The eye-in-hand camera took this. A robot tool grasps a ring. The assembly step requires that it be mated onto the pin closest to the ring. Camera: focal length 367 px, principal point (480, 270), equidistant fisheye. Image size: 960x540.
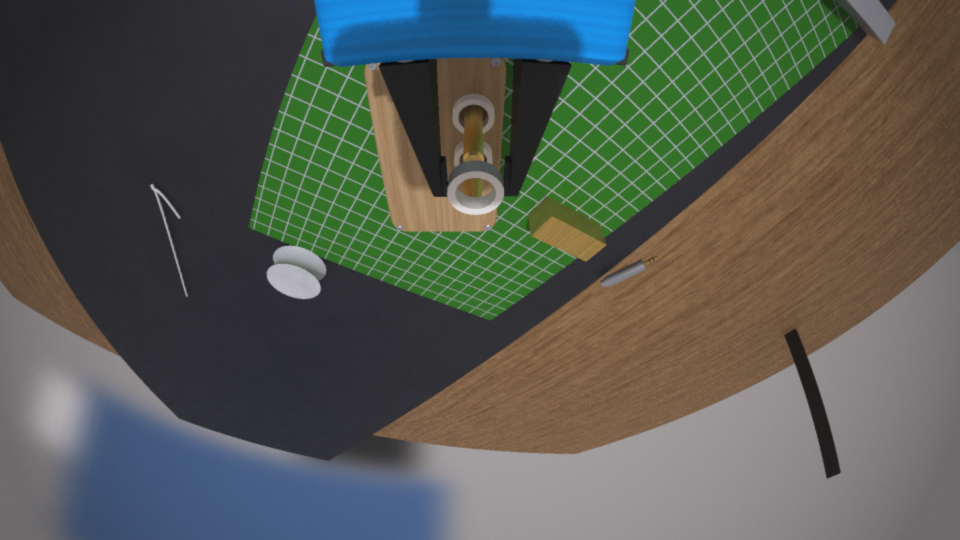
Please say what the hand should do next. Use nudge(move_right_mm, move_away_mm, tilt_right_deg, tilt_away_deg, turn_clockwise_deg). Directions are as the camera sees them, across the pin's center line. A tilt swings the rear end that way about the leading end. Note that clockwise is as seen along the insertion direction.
nudge(-0.9, 0.3, 0, 0, 0)

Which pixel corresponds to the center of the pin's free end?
(473, 161)

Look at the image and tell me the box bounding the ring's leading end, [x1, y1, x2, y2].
[448, 160, 502, 202]

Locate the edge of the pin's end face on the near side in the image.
(473, 154)

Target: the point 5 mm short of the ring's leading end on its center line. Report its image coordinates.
(475, 190)

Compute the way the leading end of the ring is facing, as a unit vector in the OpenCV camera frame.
[-0.01, -0.79, 0.62]

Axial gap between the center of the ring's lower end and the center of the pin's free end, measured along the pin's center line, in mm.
15.2 mm

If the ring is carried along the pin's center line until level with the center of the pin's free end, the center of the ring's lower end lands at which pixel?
(475, 160)
